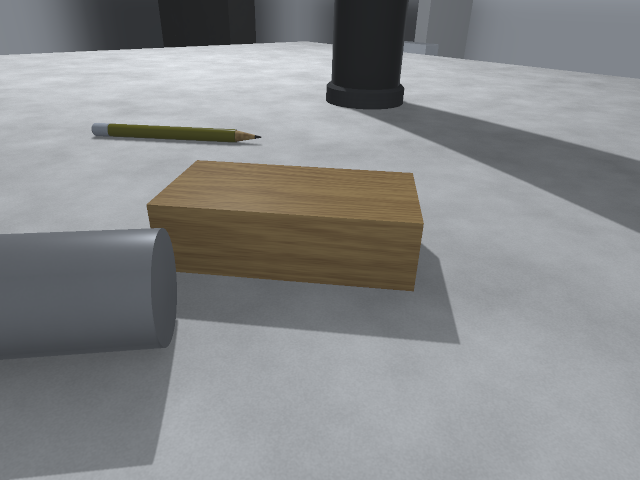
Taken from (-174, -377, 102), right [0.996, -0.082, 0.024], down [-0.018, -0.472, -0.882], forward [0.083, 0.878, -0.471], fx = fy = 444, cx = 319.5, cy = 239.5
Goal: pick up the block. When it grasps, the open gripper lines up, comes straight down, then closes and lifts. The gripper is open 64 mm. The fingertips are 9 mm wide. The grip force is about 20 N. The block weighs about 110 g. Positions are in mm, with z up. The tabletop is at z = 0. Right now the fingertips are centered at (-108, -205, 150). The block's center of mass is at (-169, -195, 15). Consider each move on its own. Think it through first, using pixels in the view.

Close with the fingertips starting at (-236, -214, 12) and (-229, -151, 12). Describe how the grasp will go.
Open fingertips: (127, 247) and (176, 189)
Their height above the table: 12 mm
Way in: clear.
Between the pads: nothing. They close 5 mm to the side of it.
Answer: The fingers miss it, and close on air.

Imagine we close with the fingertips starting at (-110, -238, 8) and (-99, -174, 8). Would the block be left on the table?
Open fingertips: (449, 279) and (428, 211)
Their height above the table: 8 mm
Way in: clear.
Between the pads: nothing. They close 6 mm to the side of it.
Answer: Yes.

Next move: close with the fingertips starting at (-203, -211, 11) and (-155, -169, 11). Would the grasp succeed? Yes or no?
Open fingertips: (211, 243) and (318, 202)
Their height above the table: 11 mm
Way in: a finger hits the block at (329, 170).
Answer: No

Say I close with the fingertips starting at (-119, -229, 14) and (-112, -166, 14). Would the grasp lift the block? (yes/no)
Open fingertips: (421, 256) and (401, 195)
Their height above the table: 14 mm
Way in: a finger hits the block at (412, 219).
Answer: no
